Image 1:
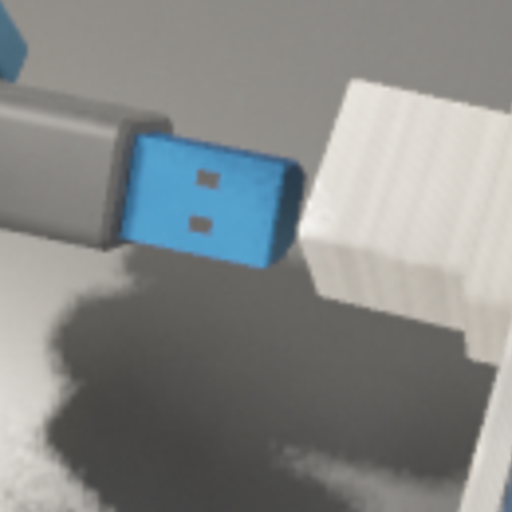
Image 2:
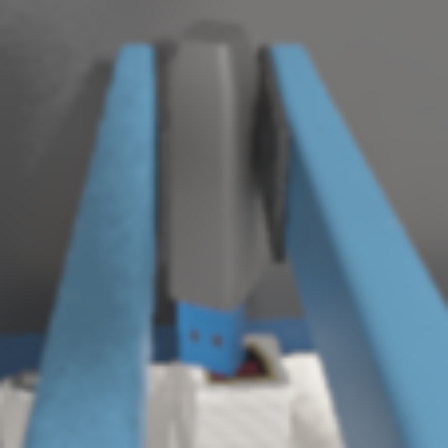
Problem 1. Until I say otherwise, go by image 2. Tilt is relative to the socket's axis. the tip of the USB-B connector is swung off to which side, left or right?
right

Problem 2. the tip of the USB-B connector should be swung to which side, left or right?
left

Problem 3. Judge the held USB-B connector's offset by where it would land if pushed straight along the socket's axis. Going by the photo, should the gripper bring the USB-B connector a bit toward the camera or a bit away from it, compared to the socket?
A bit away from the camera, 2.3 mm.

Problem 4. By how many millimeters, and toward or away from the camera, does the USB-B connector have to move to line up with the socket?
2.3 mm away from the camera.

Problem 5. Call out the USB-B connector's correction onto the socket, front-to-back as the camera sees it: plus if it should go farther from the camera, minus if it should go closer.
+2.3 mm

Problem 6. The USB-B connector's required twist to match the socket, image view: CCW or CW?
CCW

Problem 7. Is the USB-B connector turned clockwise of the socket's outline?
Yes.

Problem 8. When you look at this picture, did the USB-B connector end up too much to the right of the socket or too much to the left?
left
